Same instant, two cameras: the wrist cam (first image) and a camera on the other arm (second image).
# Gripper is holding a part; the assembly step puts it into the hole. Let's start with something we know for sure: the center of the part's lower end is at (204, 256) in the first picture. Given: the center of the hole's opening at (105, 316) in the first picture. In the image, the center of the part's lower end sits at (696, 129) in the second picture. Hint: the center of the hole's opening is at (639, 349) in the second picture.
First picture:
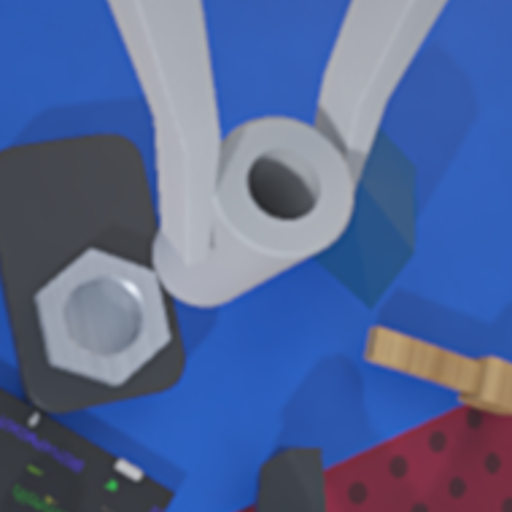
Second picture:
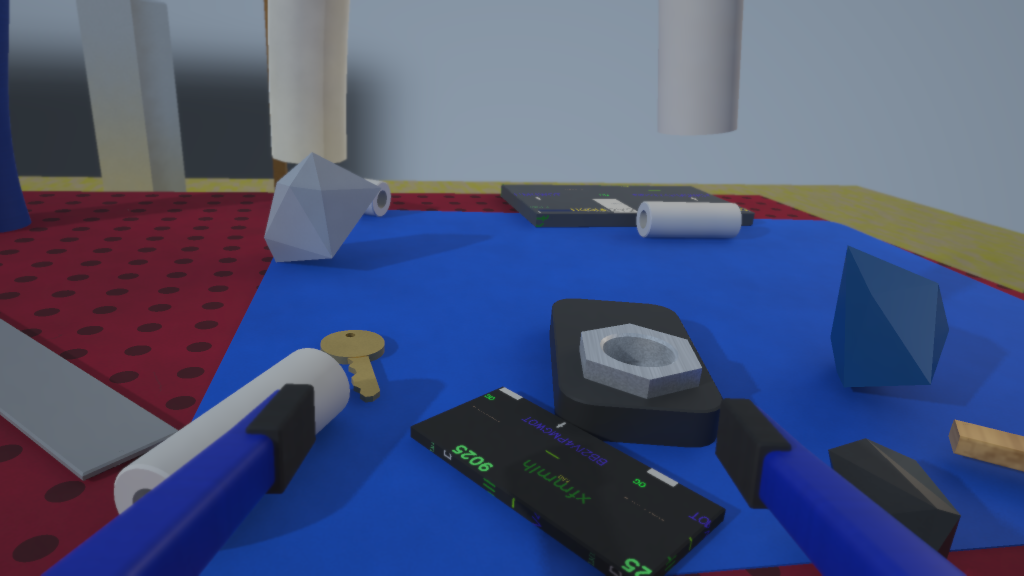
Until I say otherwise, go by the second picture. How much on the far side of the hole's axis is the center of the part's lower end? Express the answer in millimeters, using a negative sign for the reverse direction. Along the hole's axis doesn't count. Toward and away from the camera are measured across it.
+4.5

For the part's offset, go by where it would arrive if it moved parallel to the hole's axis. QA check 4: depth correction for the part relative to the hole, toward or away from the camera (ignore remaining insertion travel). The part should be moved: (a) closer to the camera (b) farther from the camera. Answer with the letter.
a

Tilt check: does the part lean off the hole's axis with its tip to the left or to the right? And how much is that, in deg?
right, 8°

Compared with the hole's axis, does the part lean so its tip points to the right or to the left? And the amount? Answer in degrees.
right, 8°

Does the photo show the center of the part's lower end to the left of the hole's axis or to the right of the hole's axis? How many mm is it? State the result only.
right, 7.4 mm

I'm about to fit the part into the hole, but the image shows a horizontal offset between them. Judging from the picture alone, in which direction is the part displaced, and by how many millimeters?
Right, 7.4 mm.
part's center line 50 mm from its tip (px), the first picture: (258, 206)
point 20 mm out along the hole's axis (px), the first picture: (119, 306)
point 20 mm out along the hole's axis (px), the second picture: (647, 295)
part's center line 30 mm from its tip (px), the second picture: (699, 27)
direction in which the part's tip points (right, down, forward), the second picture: [0.07, 0.94, 0.35]
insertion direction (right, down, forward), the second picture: [-0.07, 0.93, 0.35]
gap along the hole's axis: 75.5 mm
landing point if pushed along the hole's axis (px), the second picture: (661, 347)
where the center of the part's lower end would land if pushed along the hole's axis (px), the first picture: (128, 303)
